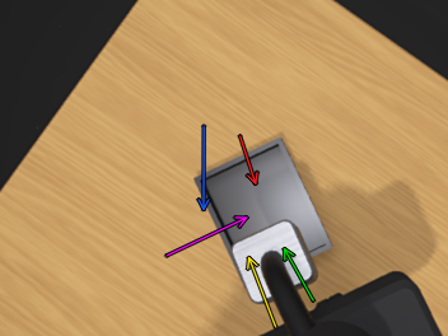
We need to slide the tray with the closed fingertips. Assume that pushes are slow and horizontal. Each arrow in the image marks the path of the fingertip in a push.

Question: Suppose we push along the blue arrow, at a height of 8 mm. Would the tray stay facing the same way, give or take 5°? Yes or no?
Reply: No
